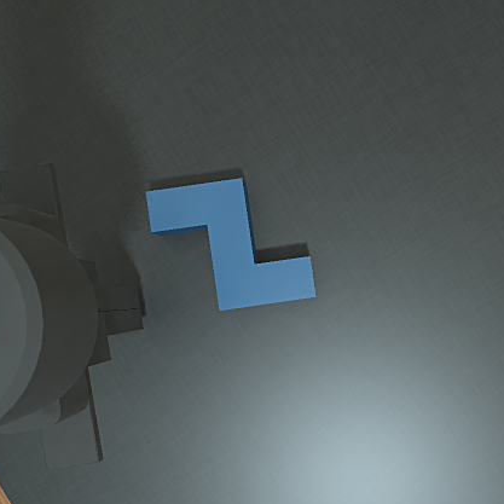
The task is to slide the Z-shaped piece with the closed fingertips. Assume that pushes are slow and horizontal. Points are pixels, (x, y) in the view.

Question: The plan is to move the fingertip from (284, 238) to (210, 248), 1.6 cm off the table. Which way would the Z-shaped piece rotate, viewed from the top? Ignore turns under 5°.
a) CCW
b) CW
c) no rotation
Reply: c
